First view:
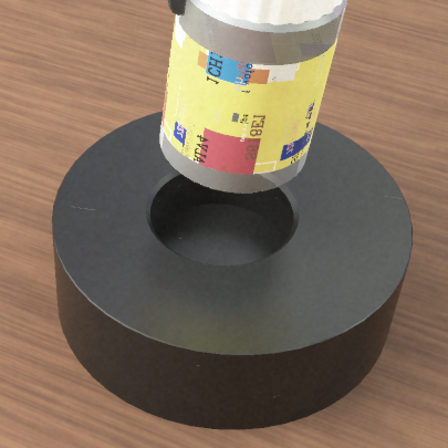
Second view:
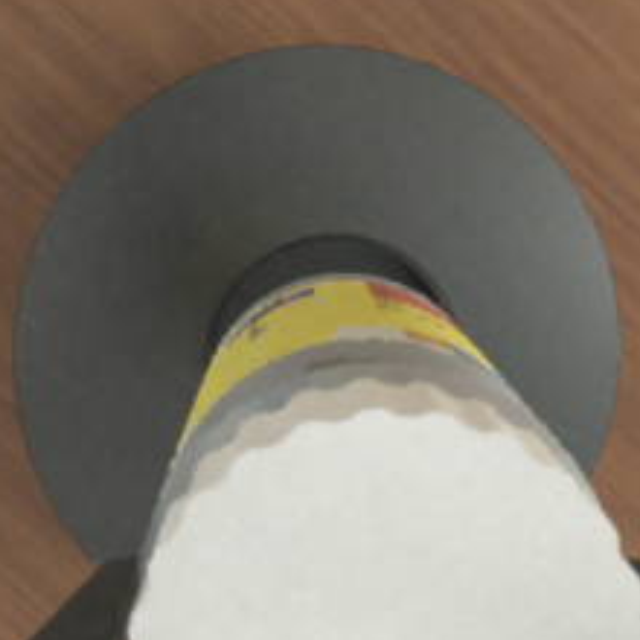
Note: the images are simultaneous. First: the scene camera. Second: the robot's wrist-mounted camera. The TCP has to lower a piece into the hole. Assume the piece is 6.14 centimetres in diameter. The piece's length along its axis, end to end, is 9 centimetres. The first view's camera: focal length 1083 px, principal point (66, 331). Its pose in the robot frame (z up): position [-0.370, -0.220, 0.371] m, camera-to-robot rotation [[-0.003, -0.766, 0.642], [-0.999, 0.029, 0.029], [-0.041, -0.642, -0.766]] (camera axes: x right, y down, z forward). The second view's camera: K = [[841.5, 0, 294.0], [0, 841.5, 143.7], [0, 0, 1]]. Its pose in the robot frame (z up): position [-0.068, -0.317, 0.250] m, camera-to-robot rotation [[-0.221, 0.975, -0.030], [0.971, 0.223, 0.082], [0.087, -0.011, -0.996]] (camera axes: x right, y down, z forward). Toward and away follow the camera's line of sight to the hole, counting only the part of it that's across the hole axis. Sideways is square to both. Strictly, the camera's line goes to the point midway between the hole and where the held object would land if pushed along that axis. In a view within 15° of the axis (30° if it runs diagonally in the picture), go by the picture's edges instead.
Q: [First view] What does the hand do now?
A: Tilt the piece's back end 4.4° left and 2.5° toward the camera, pivoting on its leading end. Move the piece 2 mm left and 3 mm toward the camera. Then slide it straight in.
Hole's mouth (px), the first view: (221, 210)
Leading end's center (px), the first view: (232, 148)
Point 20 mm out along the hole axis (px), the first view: (225, 176)
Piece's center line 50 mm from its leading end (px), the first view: (252, 45)
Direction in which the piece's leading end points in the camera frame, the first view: [-0.04, 0.66, 0.75]
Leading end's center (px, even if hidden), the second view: (343, 413)
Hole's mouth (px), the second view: (335, 364)
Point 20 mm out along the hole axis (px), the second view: (346, 386)
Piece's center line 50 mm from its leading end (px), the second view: (362, 515)
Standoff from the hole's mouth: 34 mm
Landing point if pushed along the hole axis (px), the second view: (324, 373)
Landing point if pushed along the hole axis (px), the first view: (226, 206)
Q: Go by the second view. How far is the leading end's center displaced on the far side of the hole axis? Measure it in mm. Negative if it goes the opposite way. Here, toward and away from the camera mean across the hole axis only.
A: 1
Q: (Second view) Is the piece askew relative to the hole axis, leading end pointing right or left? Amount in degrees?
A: Right, 4.7°
